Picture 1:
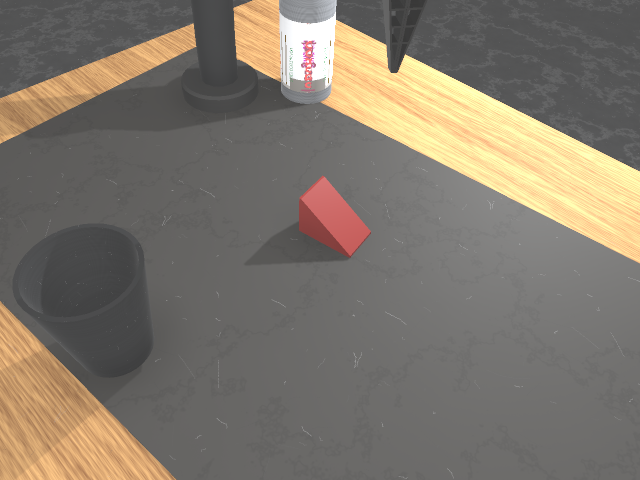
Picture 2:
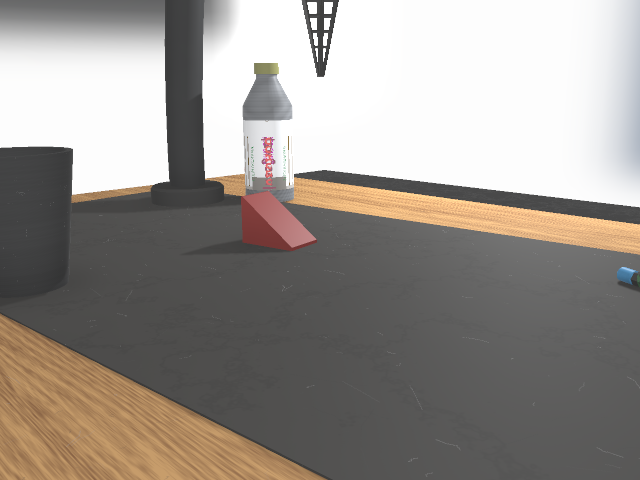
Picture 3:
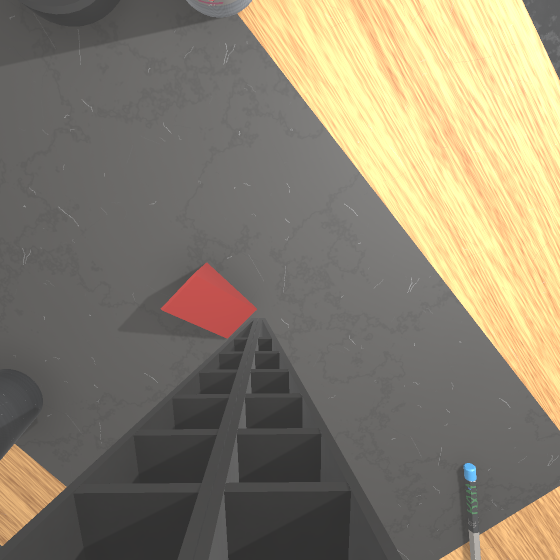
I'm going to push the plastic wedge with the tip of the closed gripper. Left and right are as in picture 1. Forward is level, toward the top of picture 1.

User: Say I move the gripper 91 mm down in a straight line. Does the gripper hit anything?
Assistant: No
